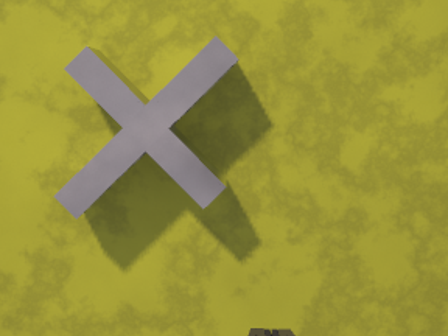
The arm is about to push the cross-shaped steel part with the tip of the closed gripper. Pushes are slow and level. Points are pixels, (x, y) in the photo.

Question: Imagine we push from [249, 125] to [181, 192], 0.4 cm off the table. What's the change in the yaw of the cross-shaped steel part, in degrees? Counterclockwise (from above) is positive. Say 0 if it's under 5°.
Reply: -30
